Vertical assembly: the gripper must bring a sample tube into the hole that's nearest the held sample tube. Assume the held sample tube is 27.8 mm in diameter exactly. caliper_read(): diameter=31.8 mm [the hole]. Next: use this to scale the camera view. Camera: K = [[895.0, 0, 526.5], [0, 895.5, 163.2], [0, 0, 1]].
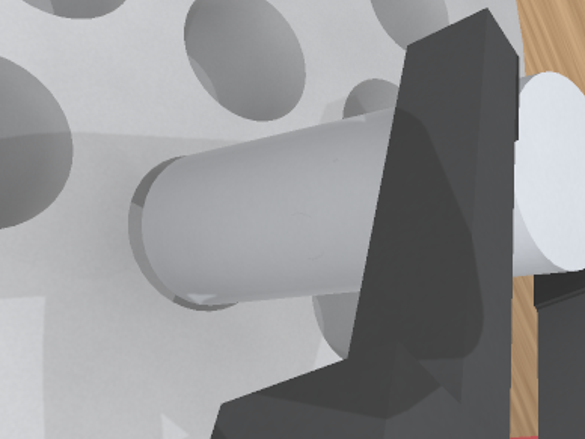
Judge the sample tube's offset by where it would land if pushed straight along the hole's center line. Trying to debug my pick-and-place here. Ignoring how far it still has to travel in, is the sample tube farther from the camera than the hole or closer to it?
Closer
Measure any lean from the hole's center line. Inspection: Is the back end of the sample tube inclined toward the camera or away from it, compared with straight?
The back end is inclined 2° away from the camera.
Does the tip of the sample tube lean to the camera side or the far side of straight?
It leans to the camera side, by 2°.
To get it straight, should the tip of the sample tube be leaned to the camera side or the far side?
Lean it 2° to the far side.
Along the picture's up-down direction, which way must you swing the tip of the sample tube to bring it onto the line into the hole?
Downward
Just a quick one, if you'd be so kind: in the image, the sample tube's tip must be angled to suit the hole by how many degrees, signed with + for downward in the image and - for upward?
+8°
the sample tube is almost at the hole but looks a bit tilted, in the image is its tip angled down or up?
its tip is angled up.
